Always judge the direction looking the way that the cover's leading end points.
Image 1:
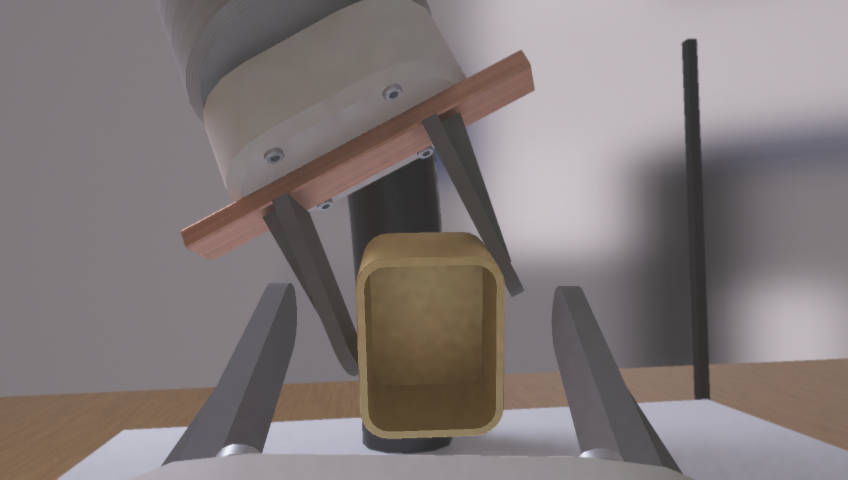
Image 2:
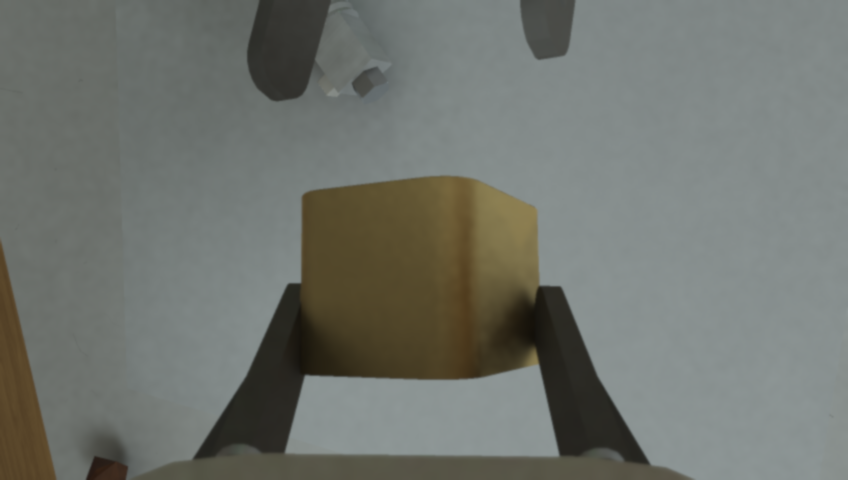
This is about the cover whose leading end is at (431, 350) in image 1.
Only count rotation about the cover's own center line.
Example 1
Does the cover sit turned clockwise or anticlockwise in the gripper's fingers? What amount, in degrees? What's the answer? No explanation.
Anticlockwise, 26.7°

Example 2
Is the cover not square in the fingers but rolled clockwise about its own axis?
No
